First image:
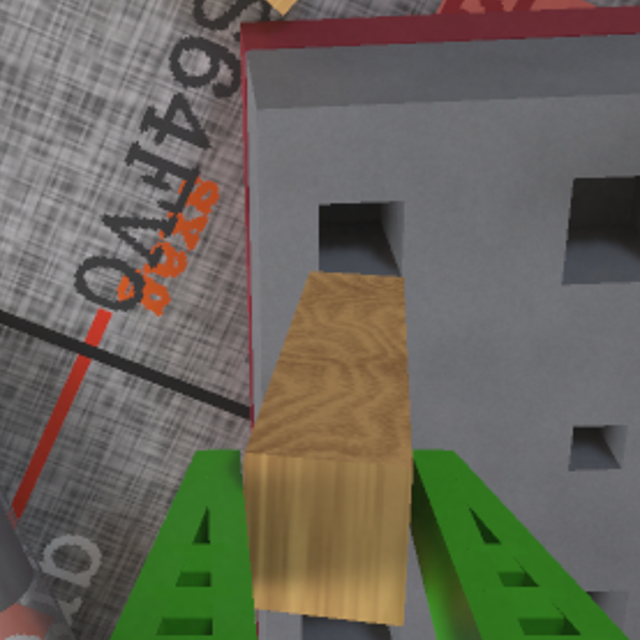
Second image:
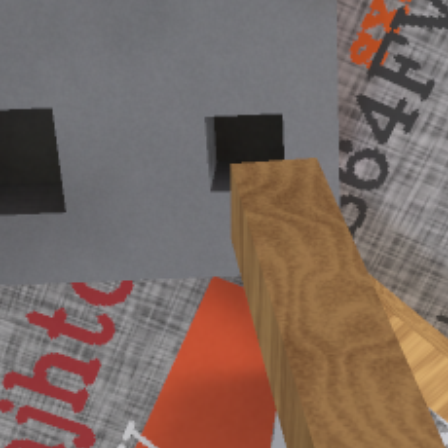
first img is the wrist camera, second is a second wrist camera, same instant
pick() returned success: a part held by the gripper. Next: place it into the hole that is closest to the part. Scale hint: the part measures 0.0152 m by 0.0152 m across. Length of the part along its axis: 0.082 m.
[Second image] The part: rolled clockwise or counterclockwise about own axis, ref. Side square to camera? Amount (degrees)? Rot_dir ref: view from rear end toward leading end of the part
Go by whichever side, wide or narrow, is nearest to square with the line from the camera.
18 degrees clockwise
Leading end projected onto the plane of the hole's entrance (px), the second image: [272, 156]
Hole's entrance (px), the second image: [245, 153]
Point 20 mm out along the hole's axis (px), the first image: [378, 292]

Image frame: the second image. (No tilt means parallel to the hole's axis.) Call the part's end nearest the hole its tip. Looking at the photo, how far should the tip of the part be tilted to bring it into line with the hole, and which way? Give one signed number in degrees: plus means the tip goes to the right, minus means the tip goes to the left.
11°

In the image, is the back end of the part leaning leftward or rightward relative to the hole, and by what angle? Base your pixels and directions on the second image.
Rightward, 11°
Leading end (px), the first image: [354, 319]
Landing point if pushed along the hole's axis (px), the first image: [331, 238]
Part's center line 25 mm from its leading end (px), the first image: [348, 362]
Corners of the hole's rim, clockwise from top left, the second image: [204, 116], [282, 113], [285, 189], [209, 192]

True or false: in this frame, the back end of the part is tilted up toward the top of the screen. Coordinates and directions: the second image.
False
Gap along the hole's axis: 30.3 mm
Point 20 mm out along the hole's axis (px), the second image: [242, 179]

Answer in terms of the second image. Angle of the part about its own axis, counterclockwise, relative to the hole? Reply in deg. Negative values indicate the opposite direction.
-2

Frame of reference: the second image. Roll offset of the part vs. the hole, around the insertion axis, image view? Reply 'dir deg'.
cw 2
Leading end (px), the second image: [272, 198]
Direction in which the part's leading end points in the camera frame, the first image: [0.18, -0.14, 0.97]
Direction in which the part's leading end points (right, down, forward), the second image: [-0.18, -0.61, 0.77]
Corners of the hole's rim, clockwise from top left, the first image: [319, 204], [405, 200], [401, 276], [318, 279]
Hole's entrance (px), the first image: [361, 241]

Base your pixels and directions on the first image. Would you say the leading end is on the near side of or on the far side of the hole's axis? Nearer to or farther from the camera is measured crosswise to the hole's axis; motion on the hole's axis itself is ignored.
Near side

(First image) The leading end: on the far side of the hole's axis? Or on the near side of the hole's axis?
Near side

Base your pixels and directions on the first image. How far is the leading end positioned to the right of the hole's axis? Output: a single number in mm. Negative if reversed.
-5.1

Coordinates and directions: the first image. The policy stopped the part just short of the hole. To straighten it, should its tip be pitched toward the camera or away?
Its tip should be pitched toward the camera.
